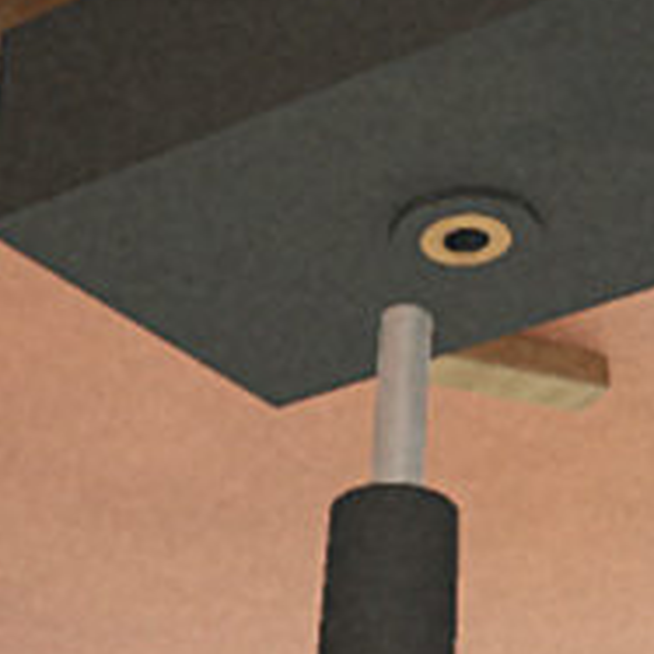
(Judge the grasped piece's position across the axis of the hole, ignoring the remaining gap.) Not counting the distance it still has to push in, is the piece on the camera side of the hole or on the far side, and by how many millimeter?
On the camera side, 13 mm.
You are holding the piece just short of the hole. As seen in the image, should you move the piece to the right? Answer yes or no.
Yes
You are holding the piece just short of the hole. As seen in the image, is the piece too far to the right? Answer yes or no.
No
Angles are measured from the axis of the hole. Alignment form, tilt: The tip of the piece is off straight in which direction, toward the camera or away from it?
The tip is off straight by 6° away from the camera.
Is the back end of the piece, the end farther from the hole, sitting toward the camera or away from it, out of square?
Toward the camera
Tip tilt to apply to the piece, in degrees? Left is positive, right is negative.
+5°
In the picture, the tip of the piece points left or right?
right
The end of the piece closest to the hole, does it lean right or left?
It leans right.
